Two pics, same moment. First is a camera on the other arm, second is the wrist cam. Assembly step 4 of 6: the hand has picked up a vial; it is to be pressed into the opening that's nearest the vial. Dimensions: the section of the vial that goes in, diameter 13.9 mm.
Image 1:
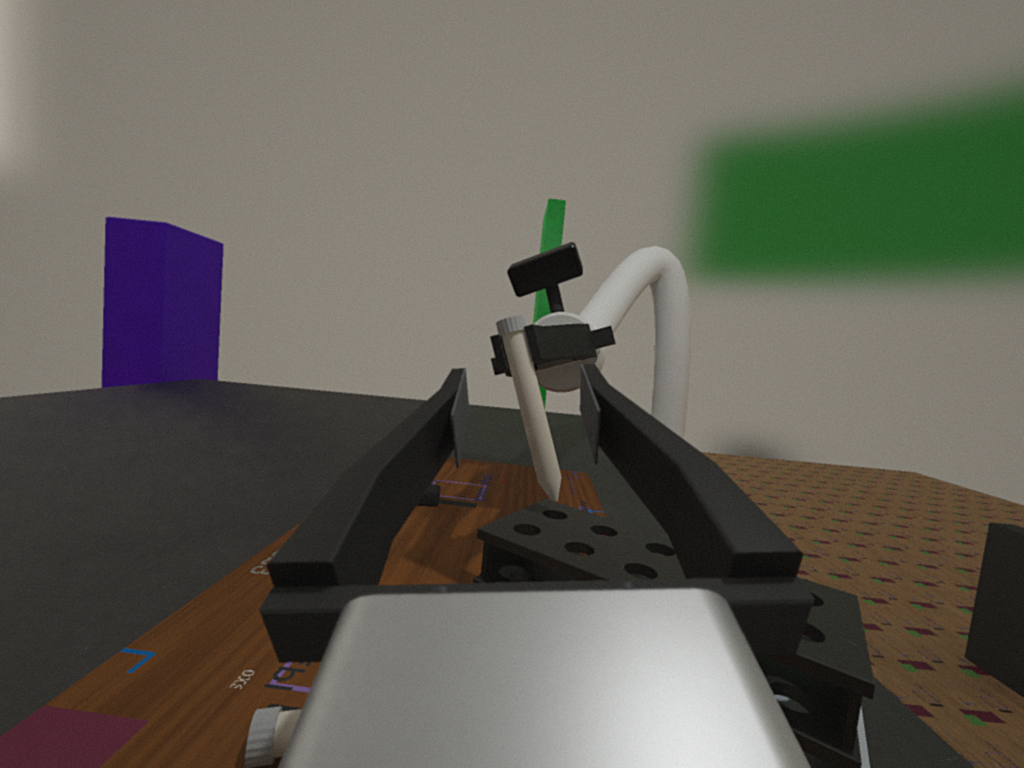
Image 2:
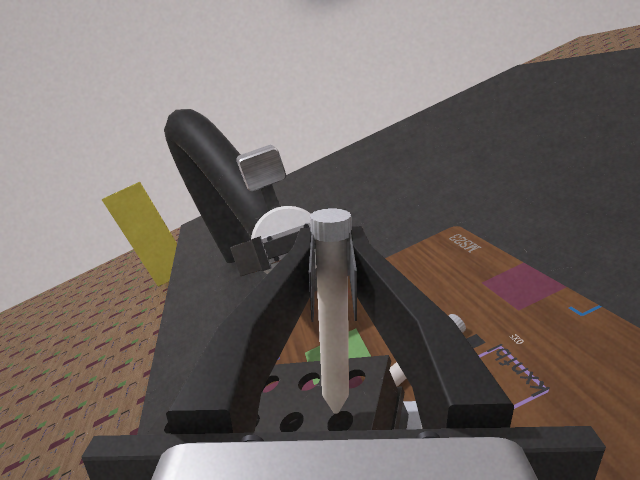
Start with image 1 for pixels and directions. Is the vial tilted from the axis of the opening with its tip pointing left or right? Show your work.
Tip at (554, 500)
50 mm back along its center line: (534, 417)
If it were straight, that would be at (563, 416)
The difference has a component of 29.5 px left
At about 1.73 px/mm, that's 29.5 / 1.73 = 17.1 mm
Its top leans asin(17.1 / 50) = 20° that way, so its tip points right
Final answer: right
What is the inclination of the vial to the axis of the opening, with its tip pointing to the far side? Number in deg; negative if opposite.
-3
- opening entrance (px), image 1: (555, 514)
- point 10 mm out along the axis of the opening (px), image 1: (556, 498)
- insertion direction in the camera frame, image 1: [-0.10, 0.99, 0.08]
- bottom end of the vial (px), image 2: (336, 410)
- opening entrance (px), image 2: (340, 422)
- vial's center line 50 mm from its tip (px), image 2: (333, 332)
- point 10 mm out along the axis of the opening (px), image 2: (333, 409)
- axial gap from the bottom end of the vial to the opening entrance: 8.3 mm
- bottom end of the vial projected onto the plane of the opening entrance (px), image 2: (341, 421)
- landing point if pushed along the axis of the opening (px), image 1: (553, 514)
